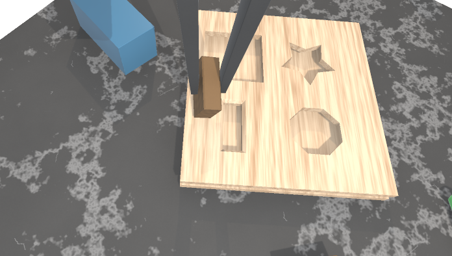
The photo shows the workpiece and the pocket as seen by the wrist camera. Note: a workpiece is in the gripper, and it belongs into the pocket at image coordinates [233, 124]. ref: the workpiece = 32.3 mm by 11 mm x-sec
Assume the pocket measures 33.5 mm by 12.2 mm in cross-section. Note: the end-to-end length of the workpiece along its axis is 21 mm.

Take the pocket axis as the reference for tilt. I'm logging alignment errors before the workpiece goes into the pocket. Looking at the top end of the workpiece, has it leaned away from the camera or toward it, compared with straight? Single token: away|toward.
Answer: toward
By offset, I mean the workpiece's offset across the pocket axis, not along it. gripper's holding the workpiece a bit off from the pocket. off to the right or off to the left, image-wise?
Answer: to the left
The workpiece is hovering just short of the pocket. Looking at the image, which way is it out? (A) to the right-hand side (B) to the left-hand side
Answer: B
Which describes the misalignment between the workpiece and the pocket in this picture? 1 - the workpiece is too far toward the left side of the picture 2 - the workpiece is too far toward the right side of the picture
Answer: 1
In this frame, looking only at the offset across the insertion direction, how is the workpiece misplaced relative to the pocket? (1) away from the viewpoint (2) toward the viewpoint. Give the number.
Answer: 1
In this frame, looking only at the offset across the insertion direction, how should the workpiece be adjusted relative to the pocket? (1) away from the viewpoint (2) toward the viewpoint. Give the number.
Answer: 2
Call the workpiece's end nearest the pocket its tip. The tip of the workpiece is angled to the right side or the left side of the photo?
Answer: It is angled to the left side.
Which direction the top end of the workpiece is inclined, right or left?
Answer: It is inclined to the right.
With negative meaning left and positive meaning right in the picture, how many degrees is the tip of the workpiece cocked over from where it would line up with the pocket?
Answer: -17°
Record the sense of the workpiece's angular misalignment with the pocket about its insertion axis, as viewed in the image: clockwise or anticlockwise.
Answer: anticlockwise
